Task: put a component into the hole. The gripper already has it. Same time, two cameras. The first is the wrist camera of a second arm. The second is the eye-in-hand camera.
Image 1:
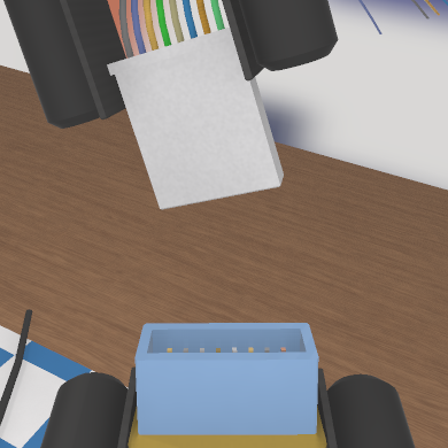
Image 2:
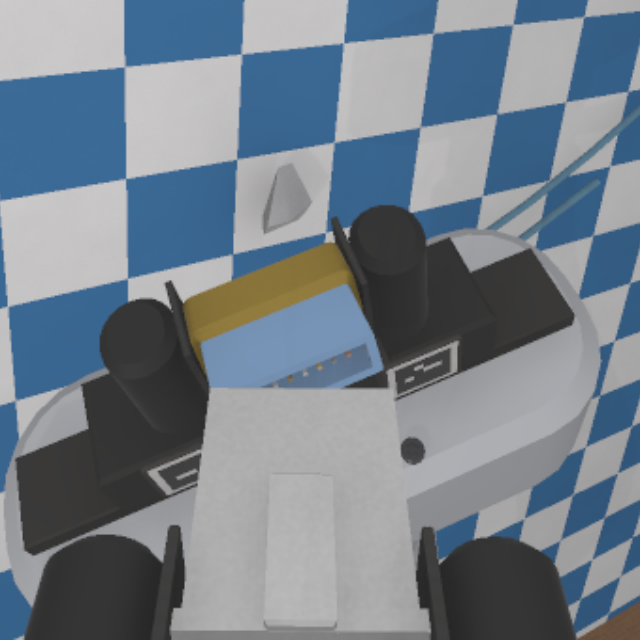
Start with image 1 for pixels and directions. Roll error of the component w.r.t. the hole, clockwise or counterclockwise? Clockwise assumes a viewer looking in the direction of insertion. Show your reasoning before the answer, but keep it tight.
Across its leading end, its midline runs from (165, 204) to (282, 181)
Matched to the hole, that would run from (161, 211) to (282, 176)
So it's rolled about 15° clockwise
So: Clockwise

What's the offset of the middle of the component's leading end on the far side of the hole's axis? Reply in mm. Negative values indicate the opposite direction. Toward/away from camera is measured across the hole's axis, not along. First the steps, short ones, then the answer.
Image 1: leading end at (221, 193), hole at (226, 340)
Image 2: leading end at (301, 400), hole at (300, 384)
Let g be the gap along the axis, d the offset away from image 1's camera, and s the offset to the right in image 1
s ≈ -0.6 mm
In image 1 it looks 23.9 mm out along the axis: 0.81 g + 0.58 d = 23.9
In image 2 it looks 1.8 mm out along the axis: 0.74 g - 0.67 d = 1.8
Solving: g = 17.6 mm, d = 16.7 mm
So: 16.7

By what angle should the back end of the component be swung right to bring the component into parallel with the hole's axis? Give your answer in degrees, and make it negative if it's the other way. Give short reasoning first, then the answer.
Leading end at (221, 193)
20 mm back along its center line: (188, 89)
If it were straight, that would be at (220, 84)
The difference has a component of 32.0 px left
At about 5.7 px/mm, that's 32.0 / 5.7 = 5.6 mm
Its back end leans asin(5.6 / 20) = 16° that way, so its leading end points right
So: 16

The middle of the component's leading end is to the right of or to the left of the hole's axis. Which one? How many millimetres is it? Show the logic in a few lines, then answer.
Leading end at (221, 193), hole at (226, 340)
Gap along the axis ≈ 17.5 mm
Pushed straight in, it lands at (222, 282)
Its miss has a component of 3.5 px left
Scale that way ≈ 5.87 px/mm
Offset = 3.5 / 5.87 = 0.6 mm
So: Left, 0.6 mm
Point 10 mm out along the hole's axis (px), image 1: (225, 279)
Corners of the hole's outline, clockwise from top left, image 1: (152, 329), (300, 328), (306, 352), (146, 353)
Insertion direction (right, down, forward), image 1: [0.01, 0.99, 0.16]
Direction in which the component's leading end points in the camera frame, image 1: [0.29, 0.95, 0.14]
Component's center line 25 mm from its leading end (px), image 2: (300, 610)
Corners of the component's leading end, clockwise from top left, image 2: (210, 386), (392, 387), (390, 414), (212, 413)
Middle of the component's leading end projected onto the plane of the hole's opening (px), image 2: (269, 309)
